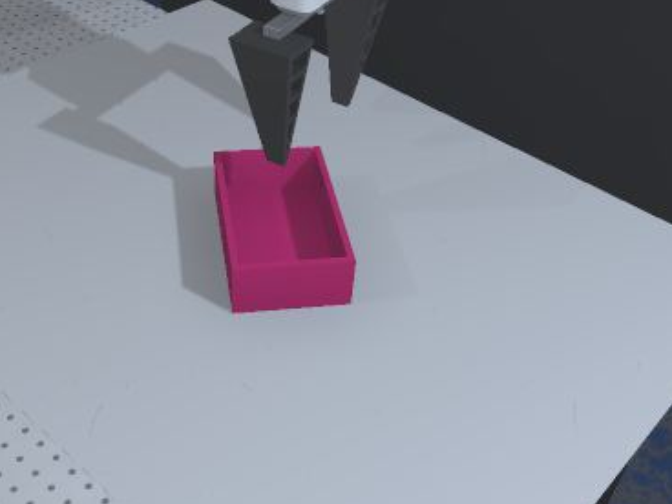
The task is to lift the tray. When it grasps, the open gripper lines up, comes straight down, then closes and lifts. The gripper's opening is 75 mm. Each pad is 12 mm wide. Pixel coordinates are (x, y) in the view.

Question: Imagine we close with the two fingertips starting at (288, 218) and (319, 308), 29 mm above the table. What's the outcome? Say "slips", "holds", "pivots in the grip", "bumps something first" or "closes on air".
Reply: holds
